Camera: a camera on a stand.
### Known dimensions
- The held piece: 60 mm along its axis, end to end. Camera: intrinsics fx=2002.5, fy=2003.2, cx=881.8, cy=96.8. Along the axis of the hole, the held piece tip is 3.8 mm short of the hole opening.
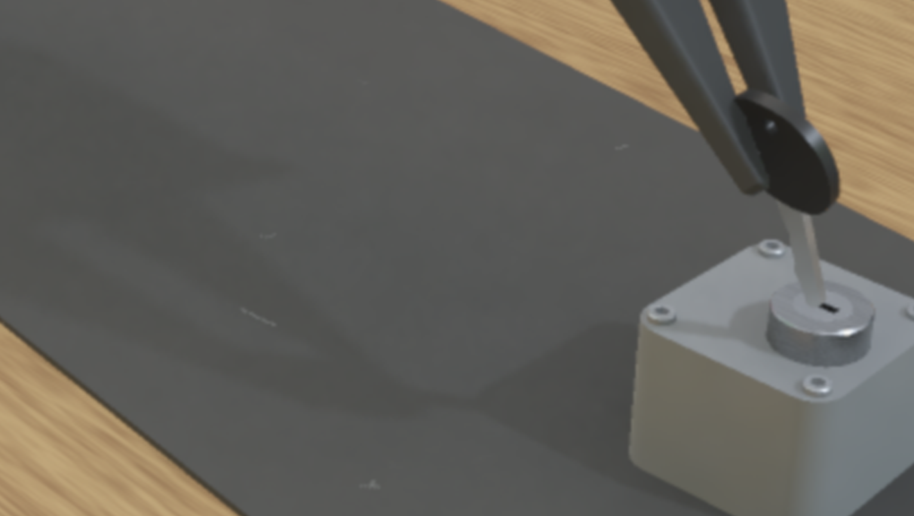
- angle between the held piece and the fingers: 56 degrees
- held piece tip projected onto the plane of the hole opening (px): (811, 319)
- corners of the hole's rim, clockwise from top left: (804, 301), (811, 297), (840, 309), (834, 314)
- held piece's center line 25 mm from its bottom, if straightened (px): (826, 200)
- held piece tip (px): (813, 303)
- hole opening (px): (822, 305)
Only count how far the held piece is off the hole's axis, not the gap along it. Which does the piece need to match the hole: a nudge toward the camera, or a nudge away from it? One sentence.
It needs a nudge away from the camera.
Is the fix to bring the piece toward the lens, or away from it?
Away from the lens, 6.3 mm.
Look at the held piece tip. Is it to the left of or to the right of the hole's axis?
left
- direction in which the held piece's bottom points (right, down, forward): [0.11, 0.72, 0.68]
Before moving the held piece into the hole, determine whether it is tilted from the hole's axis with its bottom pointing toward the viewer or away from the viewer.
away
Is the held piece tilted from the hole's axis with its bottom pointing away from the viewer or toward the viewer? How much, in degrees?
20 degrees away
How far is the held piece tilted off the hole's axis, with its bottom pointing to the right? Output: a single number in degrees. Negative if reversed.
12
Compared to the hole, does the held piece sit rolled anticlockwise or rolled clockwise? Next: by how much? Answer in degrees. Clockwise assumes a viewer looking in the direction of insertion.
Can't tell exactly from this view: somewhere between 32 degrees clockwise and 0 degrees. I'd look again from closer, or from another side.
